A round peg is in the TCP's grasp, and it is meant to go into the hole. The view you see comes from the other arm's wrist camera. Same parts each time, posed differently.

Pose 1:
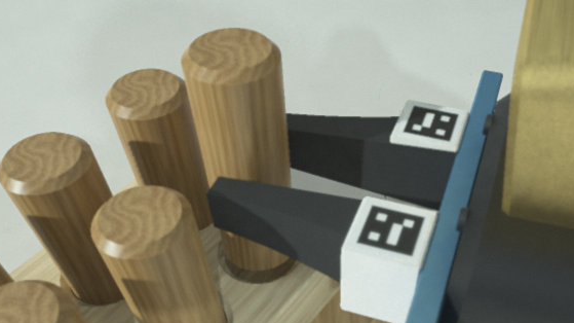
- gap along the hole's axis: 0.9 mm

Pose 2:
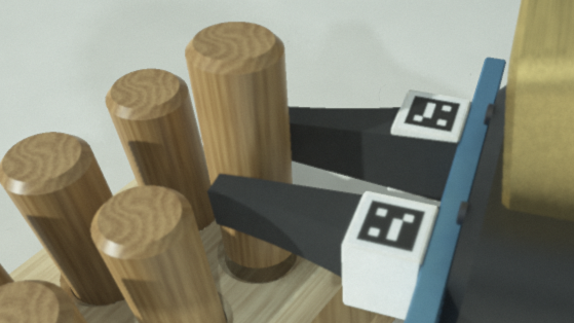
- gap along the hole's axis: 1.7 mm

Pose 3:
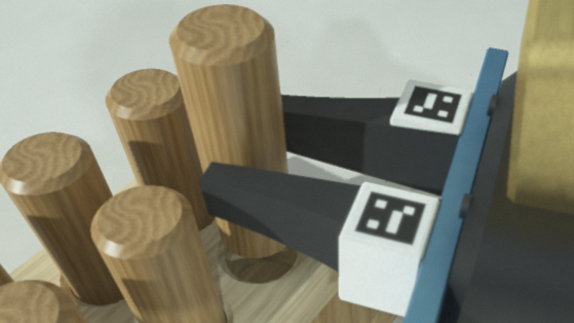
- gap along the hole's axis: 6.8 mm
